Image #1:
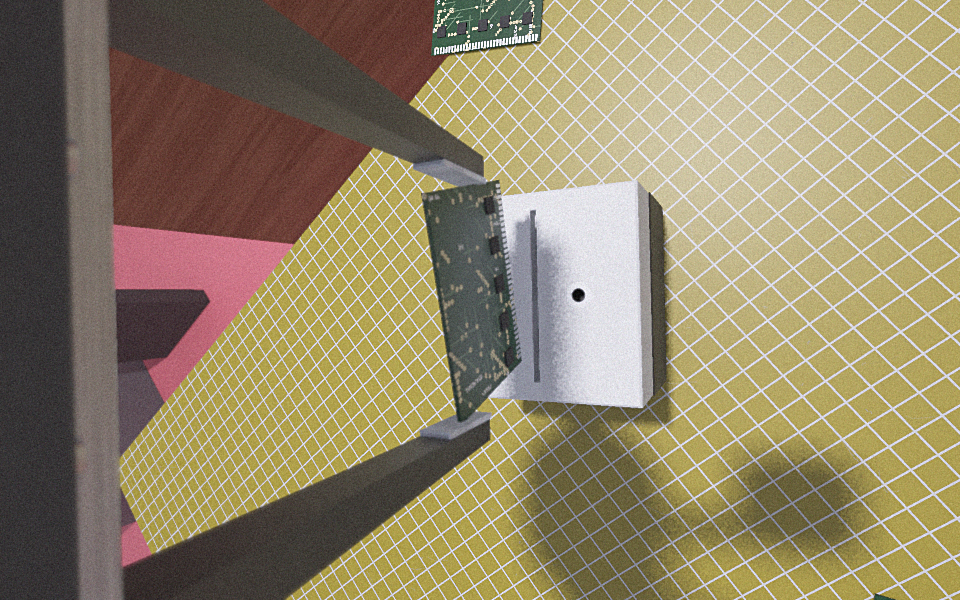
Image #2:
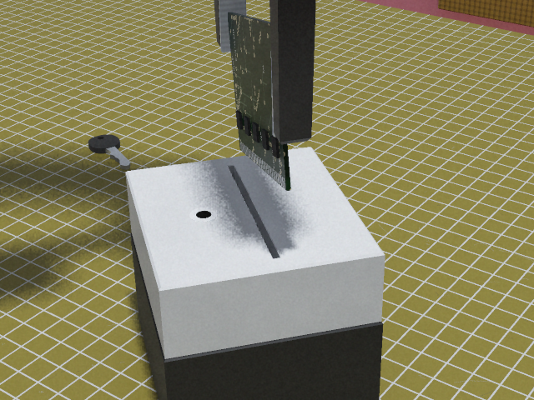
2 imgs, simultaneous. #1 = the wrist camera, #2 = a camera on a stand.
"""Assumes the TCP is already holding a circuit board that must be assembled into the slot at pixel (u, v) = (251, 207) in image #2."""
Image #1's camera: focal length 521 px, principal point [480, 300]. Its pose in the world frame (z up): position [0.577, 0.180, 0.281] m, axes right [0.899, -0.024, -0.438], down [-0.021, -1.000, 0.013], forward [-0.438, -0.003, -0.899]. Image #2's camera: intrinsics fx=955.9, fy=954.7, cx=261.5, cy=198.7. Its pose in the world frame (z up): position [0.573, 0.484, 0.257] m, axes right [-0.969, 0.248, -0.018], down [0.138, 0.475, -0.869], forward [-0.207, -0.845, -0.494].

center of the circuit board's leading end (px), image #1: [509, 274]
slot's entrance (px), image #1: [534, 296]
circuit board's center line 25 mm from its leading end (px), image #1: [482, 290]
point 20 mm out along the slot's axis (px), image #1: [516, 296]
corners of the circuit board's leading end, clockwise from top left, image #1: [496, 184], [500, 183], [521, 357], [517, 357]
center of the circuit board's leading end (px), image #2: [263, 168]
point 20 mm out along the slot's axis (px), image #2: [250, 160]
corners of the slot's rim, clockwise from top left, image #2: [228, 166], [234, 165], [279, 256], [272, 257]
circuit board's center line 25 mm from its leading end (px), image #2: [257, 99]
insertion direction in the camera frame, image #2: [0.02, 0.87, 0.49]
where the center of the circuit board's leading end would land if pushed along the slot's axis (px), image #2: [264, 218]
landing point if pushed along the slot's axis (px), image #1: [528, 275]

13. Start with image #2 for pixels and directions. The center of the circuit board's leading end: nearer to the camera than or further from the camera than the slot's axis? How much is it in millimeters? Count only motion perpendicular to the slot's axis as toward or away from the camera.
nearer, 7.9 mm

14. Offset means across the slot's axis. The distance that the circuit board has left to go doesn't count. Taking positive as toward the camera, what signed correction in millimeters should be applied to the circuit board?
-7.9 mm

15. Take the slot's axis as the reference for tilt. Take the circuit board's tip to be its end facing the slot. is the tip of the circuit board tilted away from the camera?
no

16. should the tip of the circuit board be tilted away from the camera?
yes

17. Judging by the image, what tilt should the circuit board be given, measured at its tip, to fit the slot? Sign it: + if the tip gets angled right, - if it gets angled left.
-4°

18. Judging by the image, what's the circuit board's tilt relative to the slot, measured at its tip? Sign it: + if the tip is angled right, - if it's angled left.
4°
